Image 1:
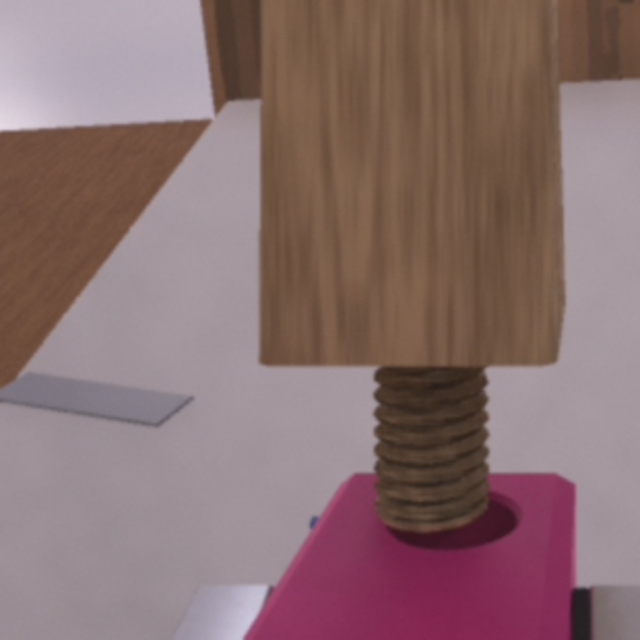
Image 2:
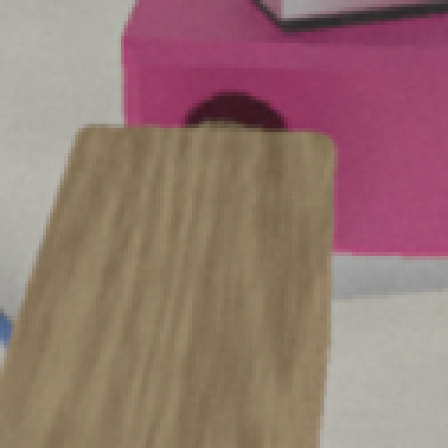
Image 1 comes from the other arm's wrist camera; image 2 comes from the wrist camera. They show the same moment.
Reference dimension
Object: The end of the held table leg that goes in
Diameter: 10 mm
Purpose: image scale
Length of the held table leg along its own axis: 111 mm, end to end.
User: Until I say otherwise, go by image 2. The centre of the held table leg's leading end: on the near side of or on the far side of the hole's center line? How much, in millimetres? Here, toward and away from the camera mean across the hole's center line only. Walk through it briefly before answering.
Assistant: Image 2: tip at [221, 165], hole at [235, 145]
Image 1: tip at [432, 508], hole at [454, 517]
Let g be the gap along the axis, d the offset away from image 2's camera, and s the offset to the right in image 2
s ≈ -0.9 mm
In image 2 it looks 2.2 mm out along the axis: 0.44 g + 0.9 d + 0.01 s = 2.2
In image 1 it looks 0.8 mm out along the axis: 0.91 g + 0.13 d - 0.4 s = 0.8
Solving: g = 0.1 mm, d = 2.4 mm
Answer: 2.4 mm to the far side
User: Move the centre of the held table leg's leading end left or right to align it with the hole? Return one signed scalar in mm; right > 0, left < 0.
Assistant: 0.9
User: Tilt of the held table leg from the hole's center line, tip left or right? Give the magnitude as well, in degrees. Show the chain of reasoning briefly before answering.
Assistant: Tip at [221, 165]
30 mm back along its center line: [189, 327]
If it were straight, that would be at [189, 327]
The difference has a component of 0.0 px right
At about 12.31 px/mm, that's 0.0 / 12.31 = 0.0 mm
Its rear end leans asin(0.0 / 30) = 0° that way
Answer: 0°
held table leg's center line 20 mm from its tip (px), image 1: [430, 281]
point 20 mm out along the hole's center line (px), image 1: [452, 286]
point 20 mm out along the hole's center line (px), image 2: [216, 244]
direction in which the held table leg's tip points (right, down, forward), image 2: [0.03, -0.45, 0.89]
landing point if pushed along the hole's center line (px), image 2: [222, 164]
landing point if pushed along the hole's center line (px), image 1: [432, 510]
